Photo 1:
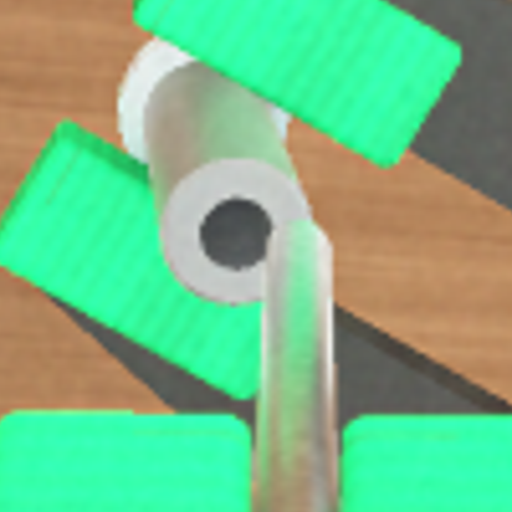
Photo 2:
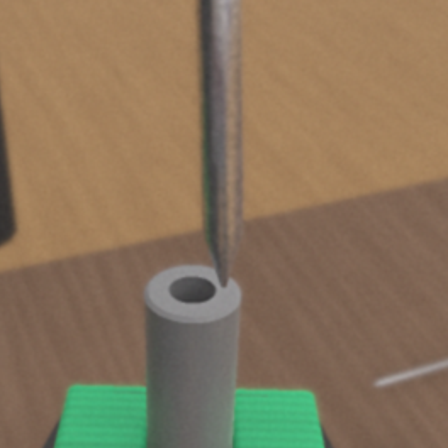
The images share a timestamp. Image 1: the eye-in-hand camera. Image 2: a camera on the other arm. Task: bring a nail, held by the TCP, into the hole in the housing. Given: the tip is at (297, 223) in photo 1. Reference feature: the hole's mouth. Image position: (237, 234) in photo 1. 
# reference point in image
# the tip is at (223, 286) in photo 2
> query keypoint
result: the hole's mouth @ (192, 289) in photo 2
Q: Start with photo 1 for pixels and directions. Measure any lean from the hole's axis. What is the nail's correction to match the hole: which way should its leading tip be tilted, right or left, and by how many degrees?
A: Left, 6 degrees
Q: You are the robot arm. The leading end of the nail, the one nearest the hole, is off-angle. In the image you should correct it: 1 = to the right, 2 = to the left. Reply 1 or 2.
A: 2
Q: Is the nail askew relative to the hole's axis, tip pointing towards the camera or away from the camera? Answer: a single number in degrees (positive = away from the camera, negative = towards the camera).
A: 2
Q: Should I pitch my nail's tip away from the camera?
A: No.
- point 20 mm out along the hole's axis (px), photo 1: (268, 347)
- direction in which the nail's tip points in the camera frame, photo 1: [0.02, -0.14, 0.99]
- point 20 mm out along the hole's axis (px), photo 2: (196, 86)
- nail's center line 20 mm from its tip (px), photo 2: (219, 64)
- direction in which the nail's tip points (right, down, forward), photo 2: [0.04, 0.91, 0.42]
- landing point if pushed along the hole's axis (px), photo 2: (223, 305)
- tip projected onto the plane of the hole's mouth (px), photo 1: (294, 213)
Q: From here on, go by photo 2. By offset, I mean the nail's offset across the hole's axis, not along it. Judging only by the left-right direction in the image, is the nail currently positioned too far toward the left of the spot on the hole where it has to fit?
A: No
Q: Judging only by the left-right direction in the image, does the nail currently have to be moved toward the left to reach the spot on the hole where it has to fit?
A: Yes
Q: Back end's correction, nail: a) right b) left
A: a
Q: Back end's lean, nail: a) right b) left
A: b
